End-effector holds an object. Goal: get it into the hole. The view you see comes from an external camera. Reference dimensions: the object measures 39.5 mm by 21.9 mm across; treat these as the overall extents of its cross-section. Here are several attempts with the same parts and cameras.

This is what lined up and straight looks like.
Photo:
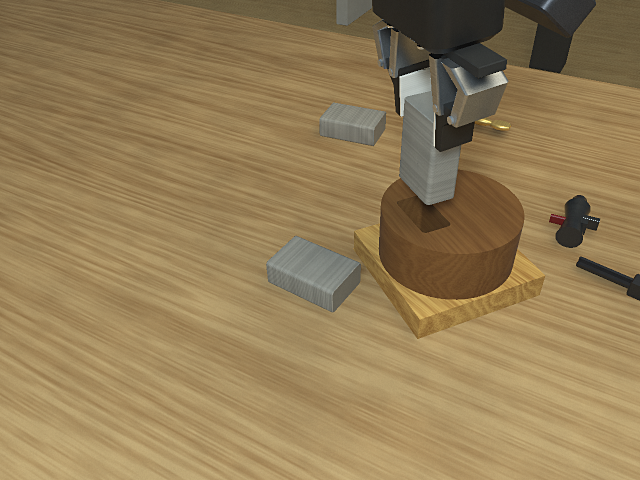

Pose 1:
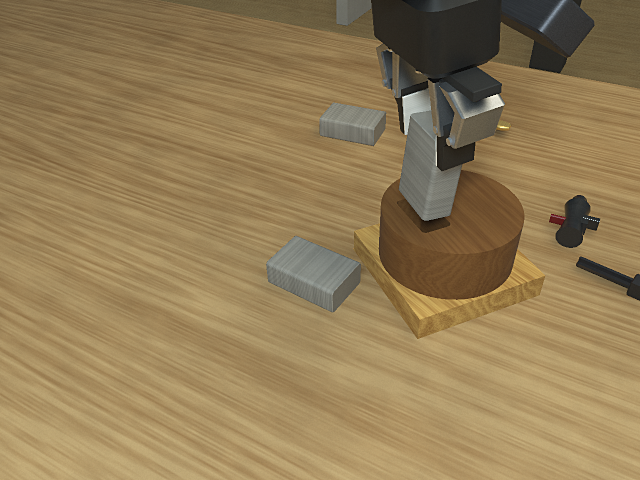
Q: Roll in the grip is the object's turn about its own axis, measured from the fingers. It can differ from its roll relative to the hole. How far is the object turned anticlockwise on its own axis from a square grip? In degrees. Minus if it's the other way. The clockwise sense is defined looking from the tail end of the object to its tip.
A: 0
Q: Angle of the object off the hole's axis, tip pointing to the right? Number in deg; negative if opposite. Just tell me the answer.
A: -4

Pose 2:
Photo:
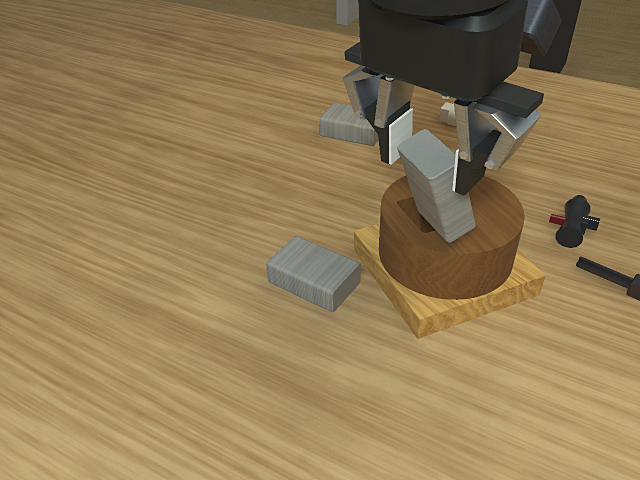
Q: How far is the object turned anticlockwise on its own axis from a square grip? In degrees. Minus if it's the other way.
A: -24
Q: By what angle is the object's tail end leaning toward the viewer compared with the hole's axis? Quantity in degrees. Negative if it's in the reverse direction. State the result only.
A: 13
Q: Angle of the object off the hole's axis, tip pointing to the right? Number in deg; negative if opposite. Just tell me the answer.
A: 15

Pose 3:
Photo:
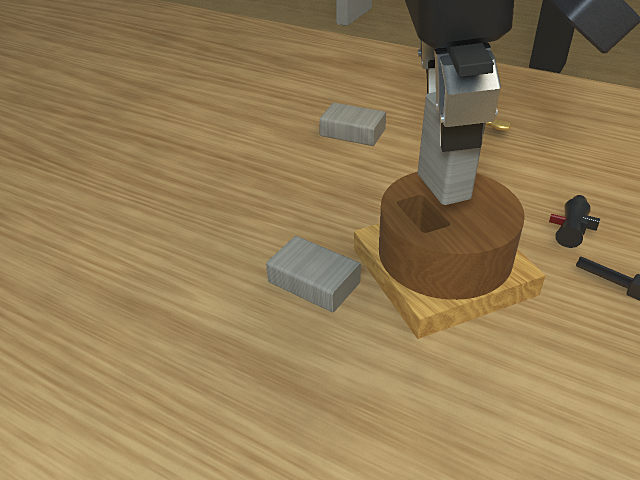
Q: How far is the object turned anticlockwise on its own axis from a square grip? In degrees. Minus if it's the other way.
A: 18
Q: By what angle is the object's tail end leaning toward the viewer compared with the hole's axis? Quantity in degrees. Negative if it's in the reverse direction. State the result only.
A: 2
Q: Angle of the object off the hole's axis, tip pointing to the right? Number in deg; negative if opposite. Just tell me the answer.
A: -1

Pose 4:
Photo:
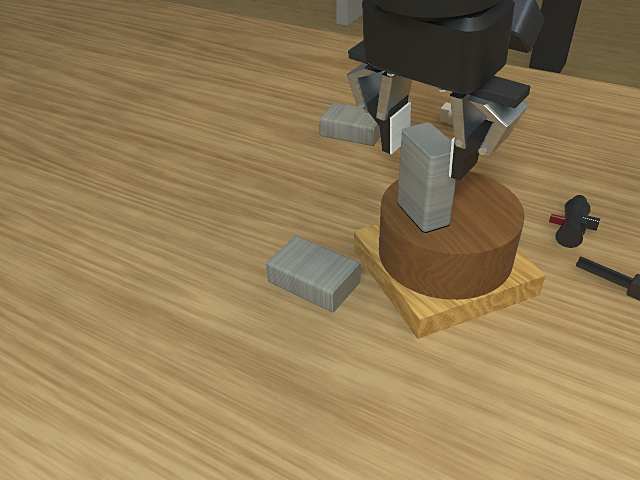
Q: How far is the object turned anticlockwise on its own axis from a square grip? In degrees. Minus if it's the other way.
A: -28
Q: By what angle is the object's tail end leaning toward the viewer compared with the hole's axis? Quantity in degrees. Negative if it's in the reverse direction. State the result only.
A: 0
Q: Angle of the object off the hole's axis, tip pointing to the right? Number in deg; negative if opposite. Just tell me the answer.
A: 0

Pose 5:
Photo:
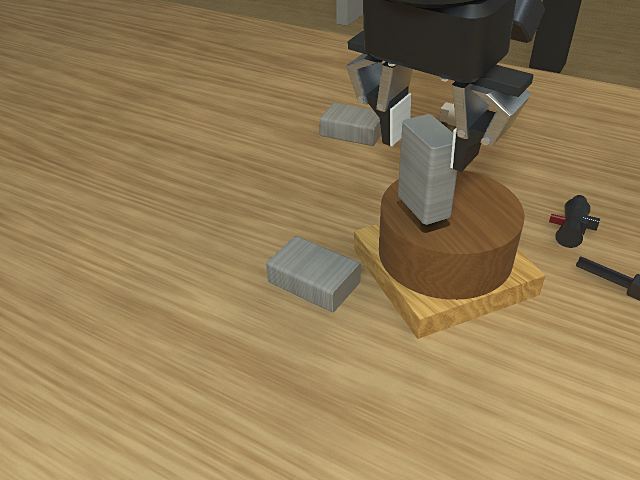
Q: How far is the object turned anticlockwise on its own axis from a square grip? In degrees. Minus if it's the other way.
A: -29
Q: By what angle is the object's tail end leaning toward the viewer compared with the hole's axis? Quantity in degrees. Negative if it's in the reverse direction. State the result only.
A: 0
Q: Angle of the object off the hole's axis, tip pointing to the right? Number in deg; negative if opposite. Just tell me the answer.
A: 0

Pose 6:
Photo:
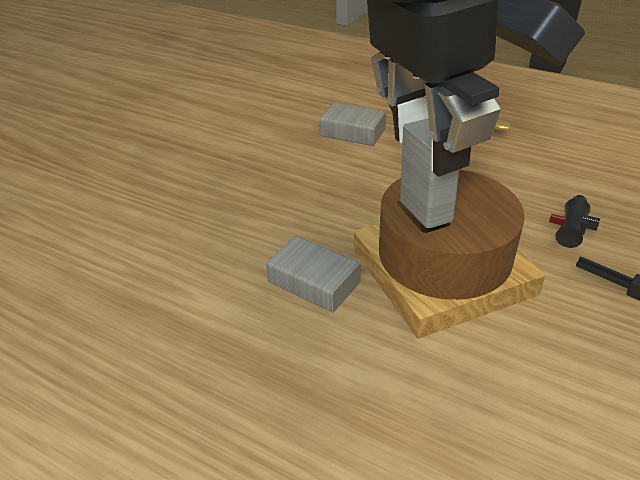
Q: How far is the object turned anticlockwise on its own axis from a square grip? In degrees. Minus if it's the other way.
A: 0
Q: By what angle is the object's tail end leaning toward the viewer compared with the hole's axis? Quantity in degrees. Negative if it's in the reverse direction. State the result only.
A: -2
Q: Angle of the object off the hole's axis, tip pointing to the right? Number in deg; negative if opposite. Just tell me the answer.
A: 2
